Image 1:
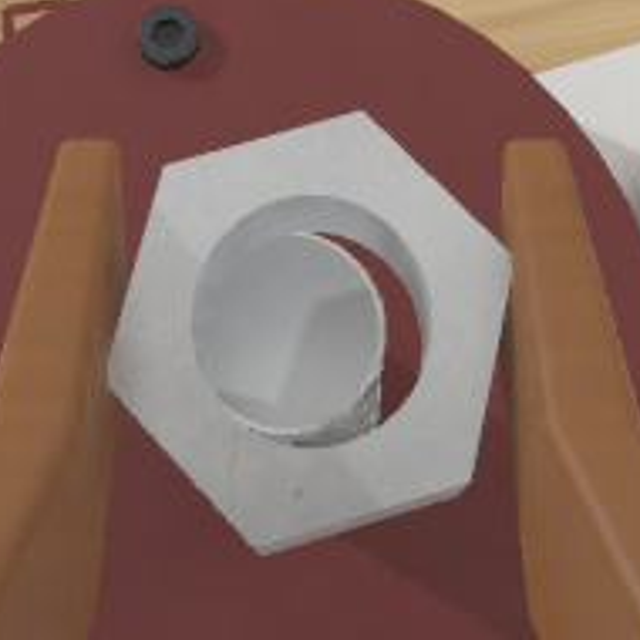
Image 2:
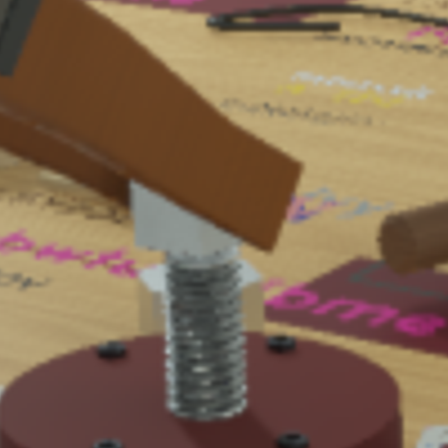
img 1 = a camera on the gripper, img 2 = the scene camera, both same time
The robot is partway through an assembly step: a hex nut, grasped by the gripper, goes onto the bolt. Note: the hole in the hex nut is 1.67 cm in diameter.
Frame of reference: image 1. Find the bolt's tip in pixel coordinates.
(285, 328)

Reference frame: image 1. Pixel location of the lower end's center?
(311, 345)

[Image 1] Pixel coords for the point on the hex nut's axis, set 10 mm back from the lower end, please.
(311, 325)

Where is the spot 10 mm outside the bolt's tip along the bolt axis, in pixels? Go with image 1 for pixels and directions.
(282, 299)

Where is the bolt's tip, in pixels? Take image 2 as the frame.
(201, 250)

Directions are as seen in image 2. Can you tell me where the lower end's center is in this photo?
(200, 230)

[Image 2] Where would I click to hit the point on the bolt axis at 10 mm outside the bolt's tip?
(200, 200)

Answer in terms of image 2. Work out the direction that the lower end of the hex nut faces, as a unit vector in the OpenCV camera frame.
[0.07, 0.99, 0.10]

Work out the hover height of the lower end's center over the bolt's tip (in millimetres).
5.0

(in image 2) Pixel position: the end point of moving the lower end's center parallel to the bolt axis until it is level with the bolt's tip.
(201, 255)

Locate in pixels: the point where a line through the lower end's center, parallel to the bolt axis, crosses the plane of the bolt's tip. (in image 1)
(312, 358)

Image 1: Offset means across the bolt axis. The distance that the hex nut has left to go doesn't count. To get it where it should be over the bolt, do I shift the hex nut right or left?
left

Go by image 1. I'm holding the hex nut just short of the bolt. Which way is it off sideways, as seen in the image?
Right.

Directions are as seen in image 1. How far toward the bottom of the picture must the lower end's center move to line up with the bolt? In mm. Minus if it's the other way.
-2.2

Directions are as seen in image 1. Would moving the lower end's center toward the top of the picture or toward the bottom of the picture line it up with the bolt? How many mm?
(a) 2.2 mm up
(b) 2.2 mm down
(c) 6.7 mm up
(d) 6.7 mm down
a

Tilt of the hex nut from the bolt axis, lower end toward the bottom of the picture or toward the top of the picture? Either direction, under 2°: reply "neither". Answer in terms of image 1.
Up
